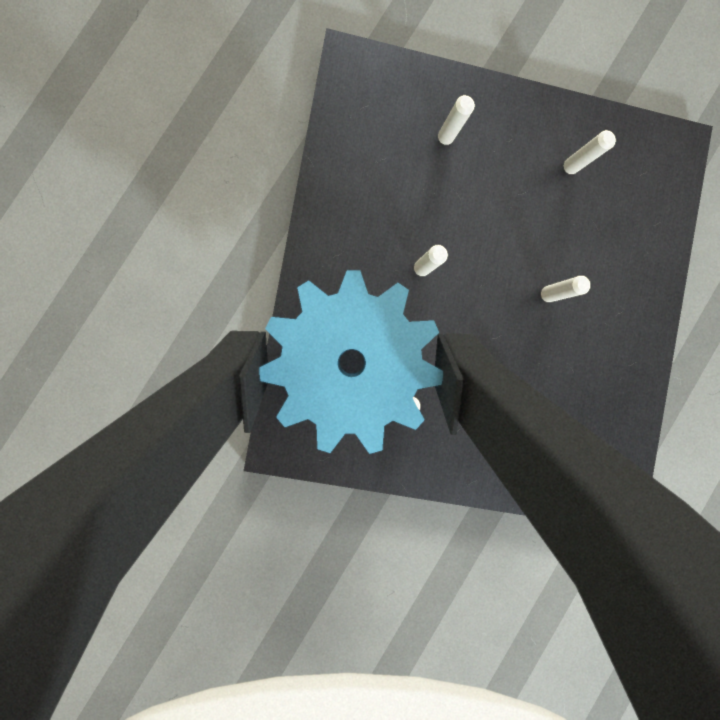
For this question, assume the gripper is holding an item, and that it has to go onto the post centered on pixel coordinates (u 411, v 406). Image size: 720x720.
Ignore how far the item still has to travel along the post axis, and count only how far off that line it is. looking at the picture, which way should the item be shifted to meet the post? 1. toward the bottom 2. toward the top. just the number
1
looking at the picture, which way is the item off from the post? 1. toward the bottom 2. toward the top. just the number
2
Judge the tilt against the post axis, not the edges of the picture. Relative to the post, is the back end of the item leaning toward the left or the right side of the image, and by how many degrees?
Toward the left side, 5 degrees
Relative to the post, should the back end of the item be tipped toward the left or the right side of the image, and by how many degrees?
Toward the right side, 5 degrees
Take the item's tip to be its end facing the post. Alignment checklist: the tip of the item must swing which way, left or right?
left
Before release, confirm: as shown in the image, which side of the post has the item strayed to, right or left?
Left
